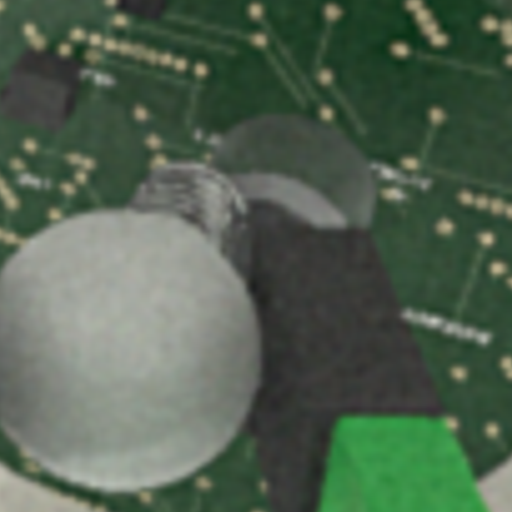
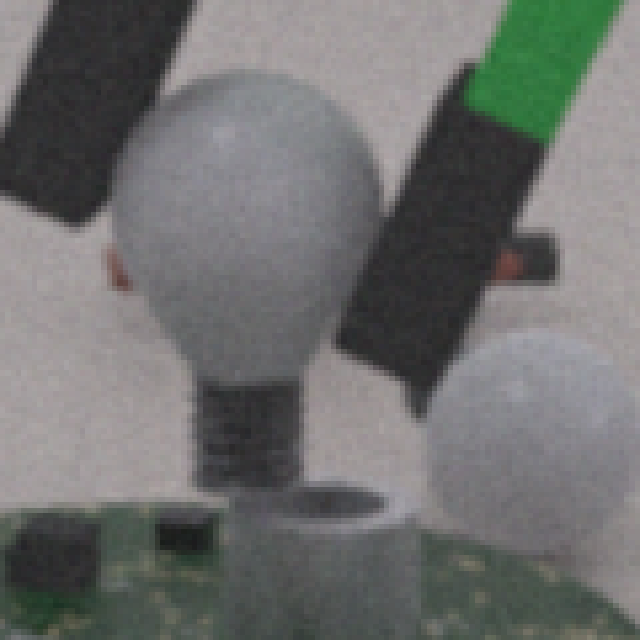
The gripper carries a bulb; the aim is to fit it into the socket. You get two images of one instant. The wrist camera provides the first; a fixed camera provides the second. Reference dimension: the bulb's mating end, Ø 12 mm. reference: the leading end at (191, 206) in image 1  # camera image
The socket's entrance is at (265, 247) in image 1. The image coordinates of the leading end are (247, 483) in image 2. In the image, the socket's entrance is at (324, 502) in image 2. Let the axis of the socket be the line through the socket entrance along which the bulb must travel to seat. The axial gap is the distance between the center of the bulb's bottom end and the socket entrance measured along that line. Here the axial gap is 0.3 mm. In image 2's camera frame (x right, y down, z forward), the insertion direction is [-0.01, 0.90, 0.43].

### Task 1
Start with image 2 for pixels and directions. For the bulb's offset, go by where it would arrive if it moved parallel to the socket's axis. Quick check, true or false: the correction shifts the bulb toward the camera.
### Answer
True
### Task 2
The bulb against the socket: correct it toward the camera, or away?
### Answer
toward the camera
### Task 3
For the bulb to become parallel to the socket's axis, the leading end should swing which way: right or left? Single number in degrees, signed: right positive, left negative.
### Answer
-1
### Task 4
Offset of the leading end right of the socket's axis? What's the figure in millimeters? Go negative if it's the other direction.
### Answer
-8
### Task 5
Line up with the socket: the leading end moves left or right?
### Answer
right
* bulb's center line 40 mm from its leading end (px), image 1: (76, 427)
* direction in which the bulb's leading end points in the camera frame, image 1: [0.42, -0.47, 0.78]
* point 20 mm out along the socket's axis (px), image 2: (327, 303)
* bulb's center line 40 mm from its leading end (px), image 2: (247, 79)
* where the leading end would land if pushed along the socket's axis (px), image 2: (247, 486)
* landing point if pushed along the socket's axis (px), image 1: (192, 205)
